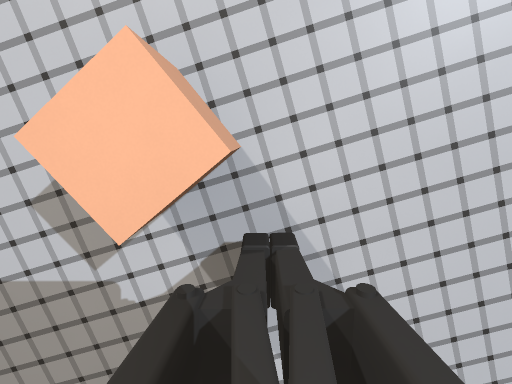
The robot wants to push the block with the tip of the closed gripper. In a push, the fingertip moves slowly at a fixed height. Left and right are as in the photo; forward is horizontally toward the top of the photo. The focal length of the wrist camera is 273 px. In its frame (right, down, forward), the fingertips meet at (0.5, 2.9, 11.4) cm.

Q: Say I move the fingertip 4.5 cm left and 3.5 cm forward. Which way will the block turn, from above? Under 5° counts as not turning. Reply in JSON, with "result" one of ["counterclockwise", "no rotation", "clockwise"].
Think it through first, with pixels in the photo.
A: The push goes from (269, 261) to (156, 178).
In the photo, it goes mostly left.
The center of mass is at (152, 142). Projected to the push's height, it's at (161, 142).
The push's line passes below the center of mass.
Pushing left, below the center of mass, turns it clockwise.
Answer: {"result": "clockwise"}
